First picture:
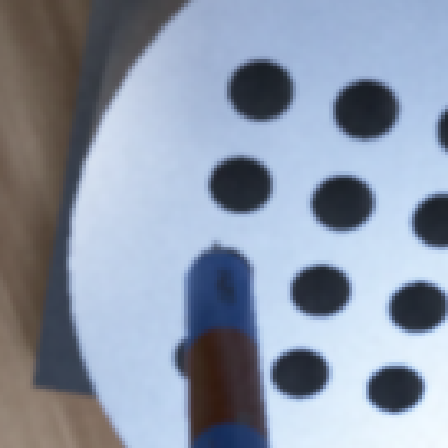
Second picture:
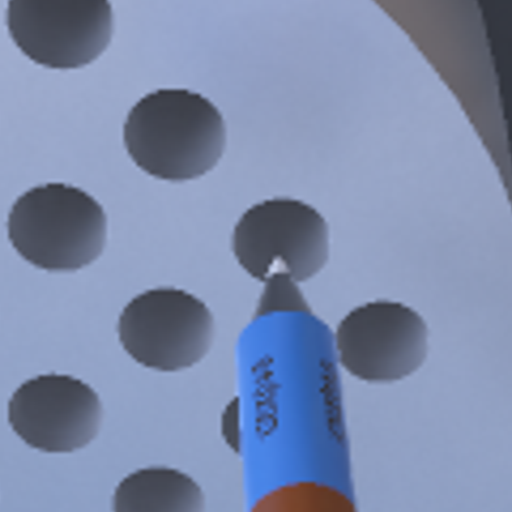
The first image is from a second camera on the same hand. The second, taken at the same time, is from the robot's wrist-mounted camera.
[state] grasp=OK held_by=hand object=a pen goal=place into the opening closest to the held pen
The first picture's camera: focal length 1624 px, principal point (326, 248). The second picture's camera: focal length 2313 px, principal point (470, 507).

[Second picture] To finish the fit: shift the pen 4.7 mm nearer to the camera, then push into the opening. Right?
Not yet. That move goes the wrong way. Swing the pen's rear end 3 degrees to the left and 6 degrees nearer to the camera, pivoting on its leading end. Shift the pen 4.7 mm further from the camera. Then slide it straight in.
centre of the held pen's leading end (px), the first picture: (216, 243)
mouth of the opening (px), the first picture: (240, 185)
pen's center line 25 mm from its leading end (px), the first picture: (220, 319)
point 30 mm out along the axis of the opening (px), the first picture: (238, 287)
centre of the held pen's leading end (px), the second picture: (278, 262)
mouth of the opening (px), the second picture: (282, 242)
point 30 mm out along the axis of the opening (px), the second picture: (285, 410)
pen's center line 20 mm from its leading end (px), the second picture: (290, 397)
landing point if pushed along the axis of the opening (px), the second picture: (277, 200)
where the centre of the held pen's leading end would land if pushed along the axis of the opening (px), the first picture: (218, 204)
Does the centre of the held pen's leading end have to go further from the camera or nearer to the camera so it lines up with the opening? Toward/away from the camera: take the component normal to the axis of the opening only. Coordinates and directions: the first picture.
nearer
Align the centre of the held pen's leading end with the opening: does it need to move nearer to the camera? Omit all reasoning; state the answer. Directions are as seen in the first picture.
yes
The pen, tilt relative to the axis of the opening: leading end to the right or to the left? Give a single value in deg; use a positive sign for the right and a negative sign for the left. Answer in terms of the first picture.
-3
